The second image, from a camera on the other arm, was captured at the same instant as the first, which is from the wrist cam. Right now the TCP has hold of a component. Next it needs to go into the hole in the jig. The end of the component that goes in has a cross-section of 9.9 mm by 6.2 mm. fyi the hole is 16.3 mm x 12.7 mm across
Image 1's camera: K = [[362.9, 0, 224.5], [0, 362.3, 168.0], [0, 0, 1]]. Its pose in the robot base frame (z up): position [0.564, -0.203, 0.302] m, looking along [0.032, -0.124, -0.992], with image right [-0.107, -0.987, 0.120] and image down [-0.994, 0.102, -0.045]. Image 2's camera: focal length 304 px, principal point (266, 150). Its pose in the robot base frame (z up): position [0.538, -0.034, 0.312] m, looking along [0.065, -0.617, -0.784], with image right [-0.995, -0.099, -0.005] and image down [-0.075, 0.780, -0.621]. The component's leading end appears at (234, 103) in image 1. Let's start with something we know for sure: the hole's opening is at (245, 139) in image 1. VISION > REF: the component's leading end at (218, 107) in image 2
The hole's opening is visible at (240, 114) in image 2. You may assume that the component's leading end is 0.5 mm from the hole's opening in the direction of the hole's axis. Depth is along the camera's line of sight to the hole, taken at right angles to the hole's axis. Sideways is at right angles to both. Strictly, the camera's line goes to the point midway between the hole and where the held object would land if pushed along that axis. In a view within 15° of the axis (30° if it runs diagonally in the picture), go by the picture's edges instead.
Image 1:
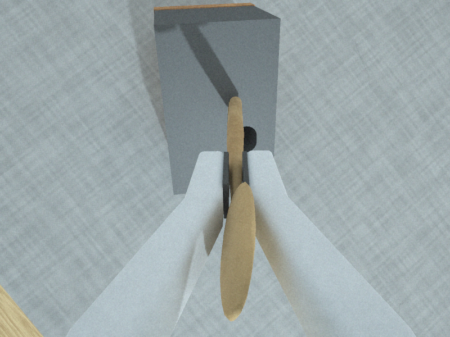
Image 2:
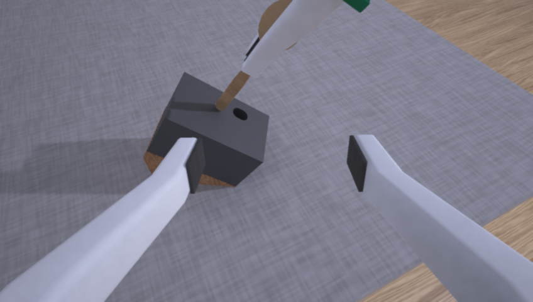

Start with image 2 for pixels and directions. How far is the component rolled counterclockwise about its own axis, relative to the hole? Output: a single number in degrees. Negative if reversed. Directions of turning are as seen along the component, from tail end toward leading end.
-15
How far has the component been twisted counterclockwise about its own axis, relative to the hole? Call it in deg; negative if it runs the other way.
-15
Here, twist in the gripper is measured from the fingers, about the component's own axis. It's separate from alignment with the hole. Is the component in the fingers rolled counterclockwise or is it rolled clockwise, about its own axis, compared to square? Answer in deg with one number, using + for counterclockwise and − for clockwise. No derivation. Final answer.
-15
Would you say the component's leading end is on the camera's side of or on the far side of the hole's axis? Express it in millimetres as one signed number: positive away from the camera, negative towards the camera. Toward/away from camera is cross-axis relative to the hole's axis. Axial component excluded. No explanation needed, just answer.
-12
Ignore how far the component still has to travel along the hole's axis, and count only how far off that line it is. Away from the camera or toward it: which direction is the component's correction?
Away from the camera.
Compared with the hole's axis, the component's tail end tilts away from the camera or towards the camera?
towards
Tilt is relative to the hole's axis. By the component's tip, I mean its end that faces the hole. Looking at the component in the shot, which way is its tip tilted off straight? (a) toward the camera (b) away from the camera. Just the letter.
b
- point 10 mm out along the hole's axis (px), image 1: (249, 147)
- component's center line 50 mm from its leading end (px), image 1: (235, 143)
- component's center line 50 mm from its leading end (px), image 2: (241, 79)
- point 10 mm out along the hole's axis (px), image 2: (245, 108)
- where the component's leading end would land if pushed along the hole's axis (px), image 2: (218, 108)
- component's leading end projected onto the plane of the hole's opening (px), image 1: (234, 102)
